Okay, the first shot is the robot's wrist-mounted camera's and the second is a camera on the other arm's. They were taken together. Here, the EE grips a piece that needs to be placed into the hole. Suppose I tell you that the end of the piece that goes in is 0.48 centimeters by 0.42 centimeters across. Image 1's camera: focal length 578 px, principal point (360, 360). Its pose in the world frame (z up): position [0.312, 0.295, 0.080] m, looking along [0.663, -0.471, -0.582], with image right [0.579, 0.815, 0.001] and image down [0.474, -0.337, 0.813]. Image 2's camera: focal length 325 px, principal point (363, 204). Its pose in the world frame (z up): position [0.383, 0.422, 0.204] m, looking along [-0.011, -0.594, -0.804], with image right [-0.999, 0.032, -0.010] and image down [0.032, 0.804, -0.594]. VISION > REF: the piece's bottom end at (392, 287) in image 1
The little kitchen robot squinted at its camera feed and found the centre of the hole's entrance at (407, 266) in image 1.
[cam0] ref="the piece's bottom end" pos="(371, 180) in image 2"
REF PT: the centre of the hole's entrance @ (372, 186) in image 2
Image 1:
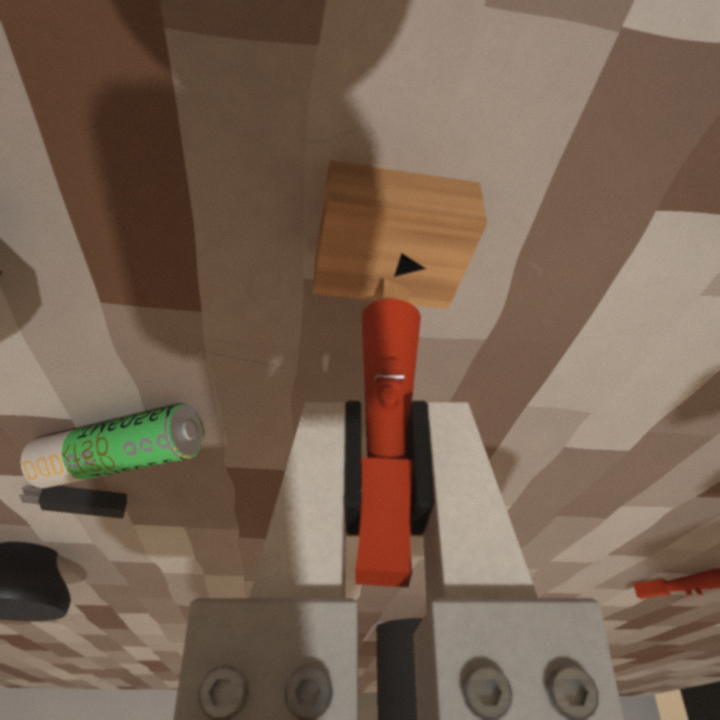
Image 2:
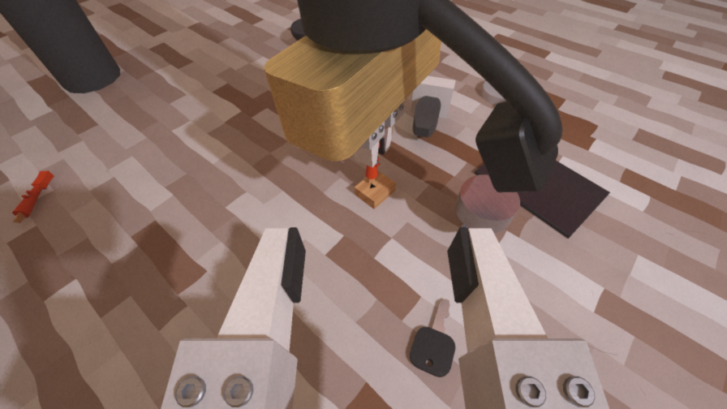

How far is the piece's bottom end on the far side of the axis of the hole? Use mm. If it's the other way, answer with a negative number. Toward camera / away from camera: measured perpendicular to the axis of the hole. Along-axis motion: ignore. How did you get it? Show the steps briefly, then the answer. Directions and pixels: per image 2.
Image 2: tip at (371, 180), hole at (372, 186)
Image 1: tip at (392, 287), hole at (407, 266)
Let g be the gap along the axis, d the offset away from image 2's camera, and s the offset to the right in image 2
s ≈ -1.1 mm
In image 2 it looks 4.2 mm out along the axis: 0.64 g + 0.77 d = 4.2
In image 1 it looks -2.8 mm across the axis (right is positive): -0.9 d - 0.43 s = -2.8
Solving: g = 2.2 mm, d = 3.6 mm
Final answer: 3.6
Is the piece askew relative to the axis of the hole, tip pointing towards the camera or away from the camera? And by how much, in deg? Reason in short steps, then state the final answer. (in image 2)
Tip at (371, 180)
10 mm back along its center line: (371, 171)
If it were straight, that would be at (371, 171)
The difference has a component of 0.5 px away from the camera
At about 0.99 px/mm, that's 0.5 / 0.99 = 0.5 mm
Its back end leans asin(0.5 / 10) = 3° that way, so its tip points towards the camera
Final answer: towards, 3 deg
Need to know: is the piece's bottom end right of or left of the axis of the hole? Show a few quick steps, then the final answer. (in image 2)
Tip at (371, 180), hole at (372, 186)
Gap along the axis ≈ 2.3 mm
Pushed straight in, it lands at (371, 182)
Its miss has a component of 1.4 px left
Scale that way ≈ 1.29 px/mm
Offset = 1.4 / 1.29 = 1.1 mm
Final answer: left
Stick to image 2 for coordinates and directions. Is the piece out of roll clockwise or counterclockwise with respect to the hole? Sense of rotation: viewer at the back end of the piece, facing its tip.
counterclockwise
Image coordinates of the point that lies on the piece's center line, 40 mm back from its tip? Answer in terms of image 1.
(384, 514)
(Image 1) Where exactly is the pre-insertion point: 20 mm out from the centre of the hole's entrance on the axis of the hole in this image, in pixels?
(413, 363)
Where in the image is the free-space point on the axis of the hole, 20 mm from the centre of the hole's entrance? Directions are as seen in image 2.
(372, 168)
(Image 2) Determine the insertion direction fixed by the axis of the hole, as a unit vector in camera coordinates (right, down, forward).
[0.01, 0.59, 0.80]
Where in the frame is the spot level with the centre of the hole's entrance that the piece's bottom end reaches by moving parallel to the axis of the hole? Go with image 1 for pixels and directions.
(391, 278)
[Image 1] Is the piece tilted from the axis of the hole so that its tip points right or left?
right
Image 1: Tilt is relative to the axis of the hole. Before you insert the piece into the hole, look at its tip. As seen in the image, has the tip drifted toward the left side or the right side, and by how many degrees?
The right side, 3 degrees
